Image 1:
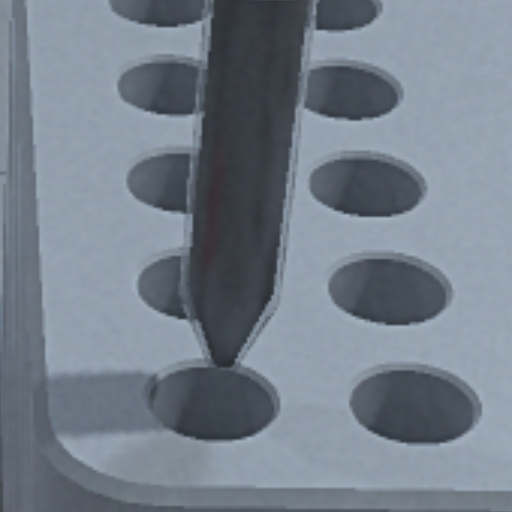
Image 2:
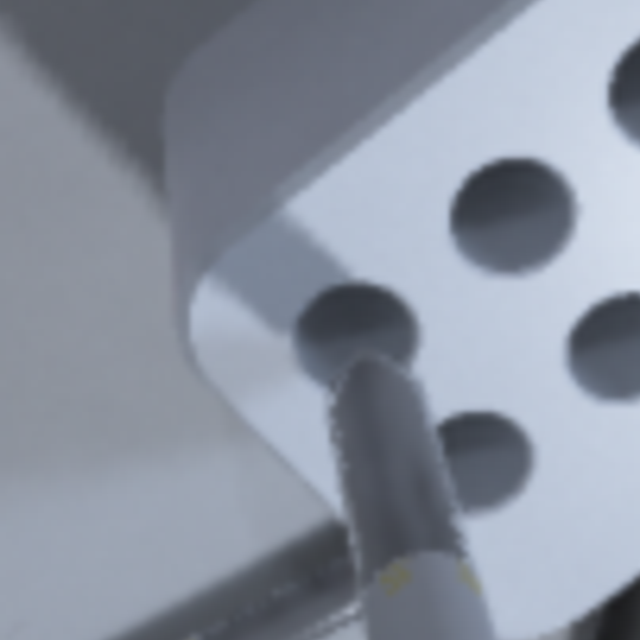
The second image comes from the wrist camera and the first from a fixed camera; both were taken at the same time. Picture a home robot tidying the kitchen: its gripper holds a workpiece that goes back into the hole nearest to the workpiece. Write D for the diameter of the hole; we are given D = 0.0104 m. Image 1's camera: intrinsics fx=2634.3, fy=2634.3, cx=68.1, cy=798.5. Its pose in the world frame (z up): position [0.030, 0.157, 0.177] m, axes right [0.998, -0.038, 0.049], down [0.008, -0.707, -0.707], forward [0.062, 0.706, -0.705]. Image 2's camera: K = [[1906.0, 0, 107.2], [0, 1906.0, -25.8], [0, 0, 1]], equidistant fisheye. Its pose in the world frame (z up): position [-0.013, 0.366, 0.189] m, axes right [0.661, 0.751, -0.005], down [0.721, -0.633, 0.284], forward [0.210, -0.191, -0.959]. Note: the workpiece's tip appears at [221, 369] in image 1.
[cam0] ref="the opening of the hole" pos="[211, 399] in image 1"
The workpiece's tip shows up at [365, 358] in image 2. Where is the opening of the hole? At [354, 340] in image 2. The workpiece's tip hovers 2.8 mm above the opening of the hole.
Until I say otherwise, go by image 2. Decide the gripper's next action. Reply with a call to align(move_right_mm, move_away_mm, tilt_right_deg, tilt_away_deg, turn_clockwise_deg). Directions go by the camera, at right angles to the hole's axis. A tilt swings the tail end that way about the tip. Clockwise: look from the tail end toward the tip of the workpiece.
align(-0.5, -0.4, 0, 0, 0)
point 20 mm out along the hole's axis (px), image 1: [234, 187]
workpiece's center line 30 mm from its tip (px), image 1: [257, 34]
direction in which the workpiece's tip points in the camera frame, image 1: [-0.05, 0.70, 0.71]
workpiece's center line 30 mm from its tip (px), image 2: [413, 561]
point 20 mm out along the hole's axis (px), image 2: [384, 463]
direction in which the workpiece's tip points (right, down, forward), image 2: [0.01, -0.28, 0.96]
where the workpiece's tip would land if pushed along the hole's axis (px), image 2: [361, 343]
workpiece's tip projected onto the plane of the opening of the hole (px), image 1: [218, 397]
